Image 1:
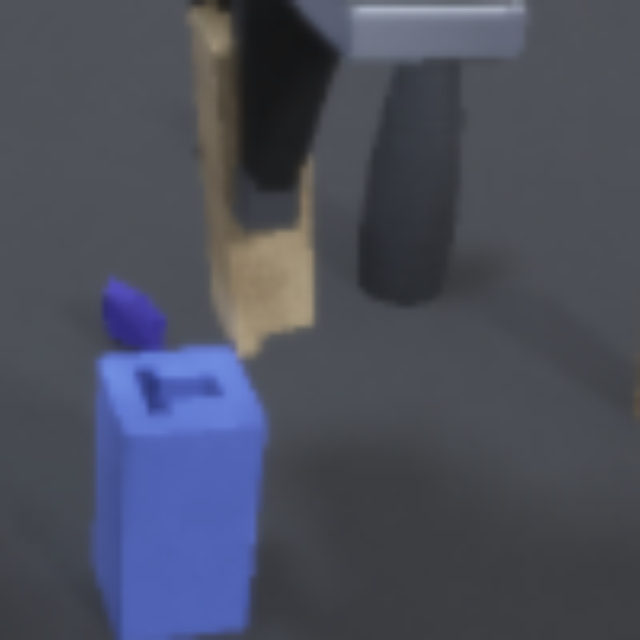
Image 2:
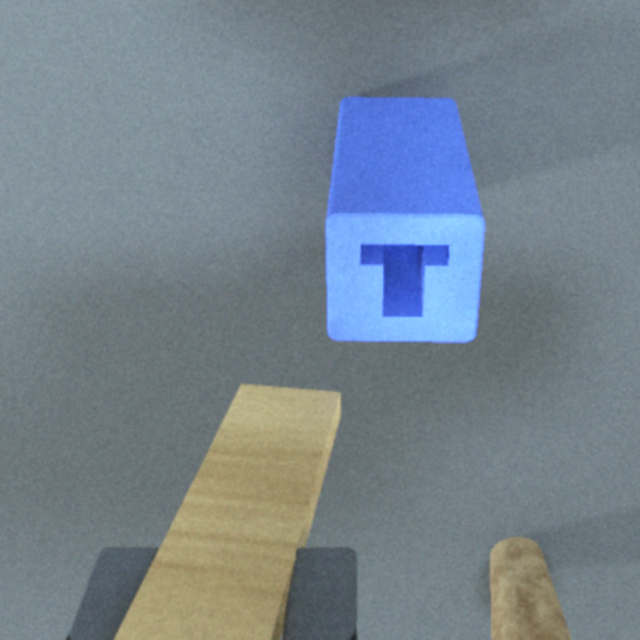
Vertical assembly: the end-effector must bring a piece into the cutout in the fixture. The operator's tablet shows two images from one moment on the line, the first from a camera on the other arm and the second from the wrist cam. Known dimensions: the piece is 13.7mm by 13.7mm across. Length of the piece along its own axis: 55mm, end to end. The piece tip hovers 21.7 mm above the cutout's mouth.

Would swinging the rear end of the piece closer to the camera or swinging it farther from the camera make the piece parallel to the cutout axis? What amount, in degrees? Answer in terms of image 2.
9 degrees farther
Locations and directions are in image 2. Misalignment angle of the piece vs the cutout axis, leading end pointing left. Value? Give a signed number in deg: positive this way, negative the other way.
-7
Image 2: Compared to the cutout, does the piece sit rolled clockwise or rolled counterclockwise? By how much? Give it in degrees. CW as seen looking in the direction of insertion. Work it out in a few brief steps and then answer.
Across its leading end, its midline runs from (248, 425) to (336, 432)
Matched to the cutout, that would run from (248, 424) to (336, 433)
So it's rolled about 1° counterclockwise
Final answer: 1 degree counterclockwise
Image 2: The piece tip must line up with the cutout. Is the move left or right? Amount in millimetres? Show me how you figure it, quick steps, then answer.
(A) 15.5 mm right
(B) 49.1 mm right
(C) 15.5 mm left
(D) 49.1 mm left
Leading end at (292, 429), cutout at (403, 281)
Gap along the axis ≈ 21.7 mm
Pushed straight in, it lands at (306, 325)
Its miss has a component of 95.4 px left
Scale that way ≈ 6.15 px/mm
Offset = 95.4 / 6.15 = 15.5 mm
Final answer: A
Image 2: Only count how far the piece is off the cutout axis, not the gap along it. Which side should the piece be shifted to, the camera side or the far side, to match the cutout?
The camera side, 9.7 mm.
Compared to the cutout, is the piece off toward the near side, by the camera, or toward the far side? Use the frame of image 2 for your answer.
Toward the far side, 9.7 mm.
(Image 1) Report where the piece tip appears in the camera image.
(266, 323)
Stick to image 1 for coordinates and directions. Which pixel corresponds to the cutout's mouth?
(180, 388)
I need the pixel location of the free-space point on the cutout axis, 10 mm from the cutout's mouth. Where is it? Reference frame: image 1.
(183, 338)
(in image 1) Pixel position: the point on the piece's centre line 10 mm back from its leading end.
(263, 274)
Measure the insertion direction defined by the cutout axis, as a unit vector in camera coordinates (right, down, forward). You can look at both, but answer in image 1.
[-0.08, 0.91, 0.40]
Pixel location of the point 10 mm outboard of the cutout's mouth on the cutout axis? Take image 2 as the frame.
(405, 322)
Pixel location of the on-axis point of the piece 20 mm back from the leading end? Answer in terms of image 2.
(252, 542)
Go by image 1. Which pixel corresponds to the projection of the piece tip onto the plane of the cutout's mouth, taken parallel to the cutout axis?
(256, 435)
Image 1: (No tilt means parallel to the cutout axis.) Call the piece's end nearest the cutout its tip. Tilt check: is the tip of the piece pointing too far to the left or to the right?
right
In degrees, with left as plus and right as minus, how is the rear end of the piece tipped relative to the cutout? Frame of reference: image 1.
+7°
